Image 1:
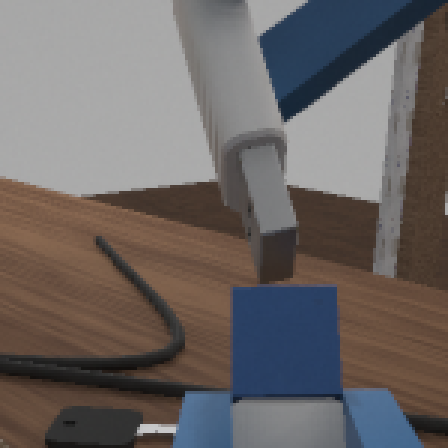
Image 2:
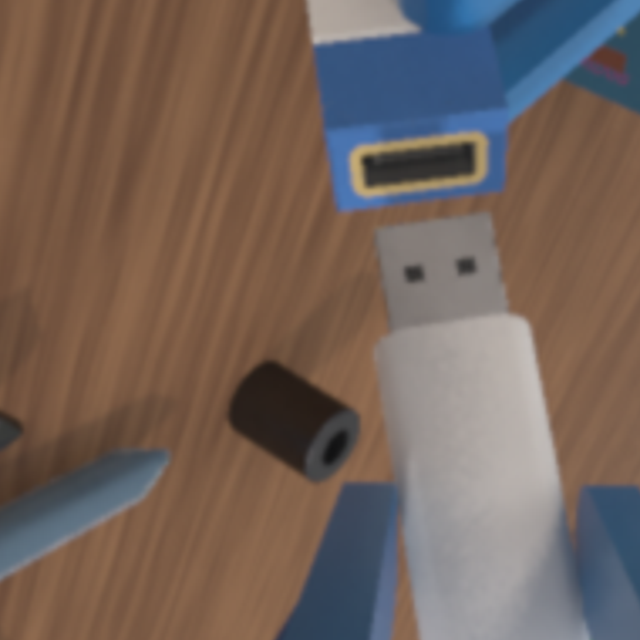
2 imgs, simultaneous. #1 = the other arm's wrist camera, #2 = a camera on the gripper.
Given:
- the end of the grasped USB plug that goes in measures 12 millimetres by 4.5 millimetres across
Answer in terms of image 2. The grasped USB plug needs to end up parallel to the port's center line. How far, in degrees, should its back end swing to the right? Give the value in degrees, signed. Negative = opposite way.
0

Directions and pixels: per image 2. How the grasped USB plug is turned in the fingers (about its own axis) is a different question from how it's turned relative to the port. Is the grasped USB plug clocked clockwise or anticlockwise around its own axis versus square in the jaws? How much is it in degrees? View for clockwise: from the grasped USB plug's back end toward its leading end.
1 deg clockwise

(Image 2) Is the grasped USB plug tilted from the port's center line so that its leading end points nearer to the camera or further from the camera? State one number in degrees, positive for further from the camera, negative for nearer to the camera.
-12
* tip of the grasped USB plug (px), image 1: (278, 258)
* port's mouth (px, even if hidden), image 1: (280, 324)
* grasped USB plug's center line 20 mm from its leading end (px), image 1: (240, 124)
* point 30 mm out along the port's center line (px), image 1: (274, 116)
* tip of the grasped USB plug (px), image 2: (431, 230)
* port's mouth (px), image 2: (419, 164)
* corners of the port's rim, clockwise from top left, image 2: (359, 154), (476, 140), (476, 175), (364, 188)
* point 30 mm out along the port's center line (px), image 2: (461, 401)
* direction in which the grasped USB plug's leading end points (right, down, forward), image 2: [-0.16, -0.97, 0.19]
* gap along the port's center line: 9.0 mm
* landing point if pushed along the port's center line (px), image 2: (419, 165)
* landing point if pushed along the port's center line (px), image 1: (280, 324)
